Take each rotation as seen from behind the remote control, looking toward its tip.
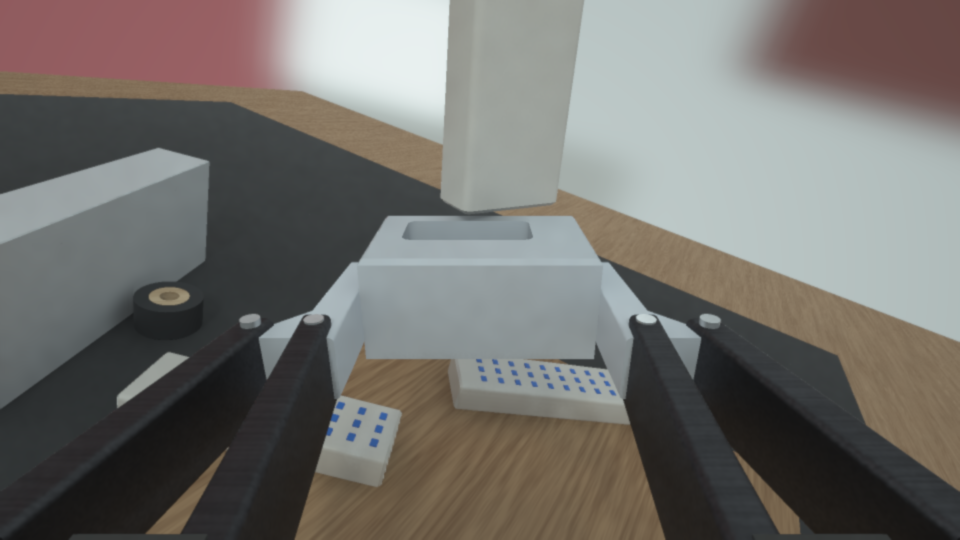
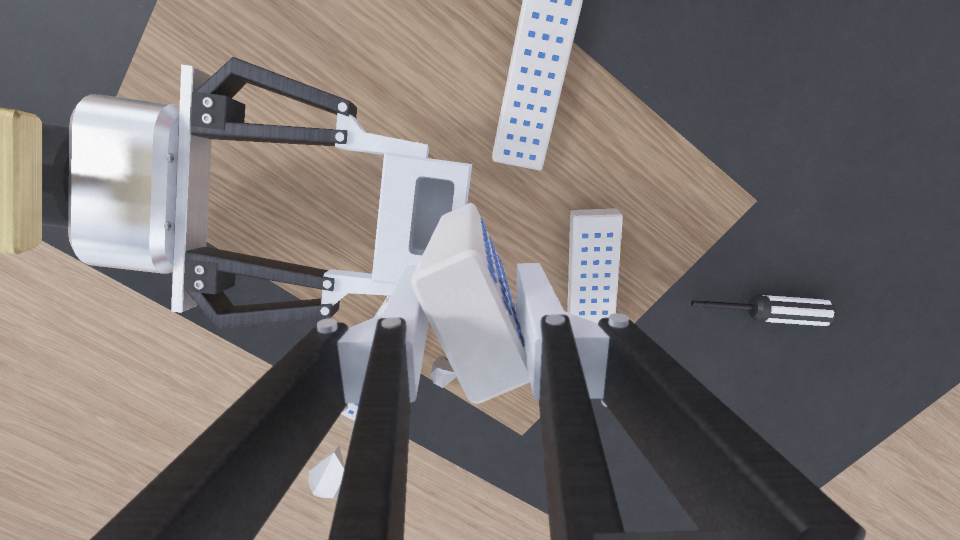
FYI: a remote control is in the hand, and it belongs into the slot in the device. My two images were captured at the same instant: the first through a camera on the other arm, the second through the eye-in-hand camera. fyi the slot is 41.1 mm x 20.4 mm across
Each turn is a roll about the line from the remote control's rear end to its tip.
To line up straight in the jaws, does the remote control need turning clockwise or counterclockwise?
clockwise
